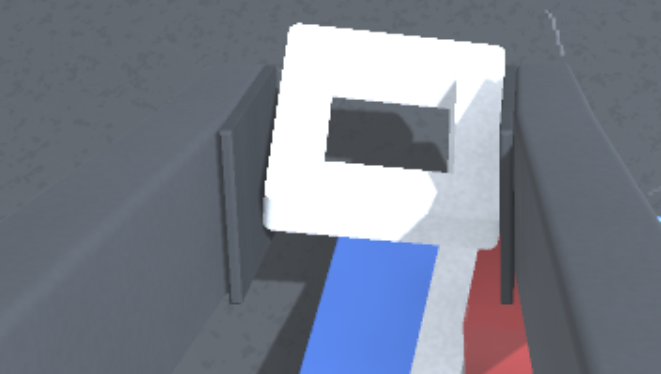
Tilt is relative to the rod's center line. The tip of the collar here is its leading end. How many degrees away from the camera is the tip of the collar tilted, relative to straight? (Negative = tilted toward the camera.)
-2°
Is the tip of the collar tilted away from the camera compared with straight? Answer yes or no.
no
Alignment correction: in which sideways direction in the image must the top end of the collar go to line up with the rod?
Left
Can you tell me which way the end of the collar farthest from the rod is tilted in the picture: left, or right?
Right
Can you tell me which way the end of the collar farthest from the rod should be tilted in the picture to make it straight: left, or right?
Left
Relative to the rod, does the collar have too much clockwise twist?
No.
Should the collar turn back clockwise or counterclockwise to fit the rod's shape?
clockwise
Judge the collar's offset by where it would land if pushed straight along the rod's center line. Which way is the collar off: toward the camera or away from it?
Away from the camera, 14.8 mm.
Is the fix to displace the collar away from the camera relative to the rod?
No
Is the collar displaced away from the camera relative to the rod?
Yes
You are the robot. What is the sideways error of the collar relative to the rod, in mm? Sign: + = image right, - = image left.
-15.0 mm
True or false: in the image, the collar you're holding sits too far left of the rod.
True
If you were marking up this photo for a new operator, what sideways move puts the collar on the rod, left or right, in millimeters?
Right, 15.0 mm
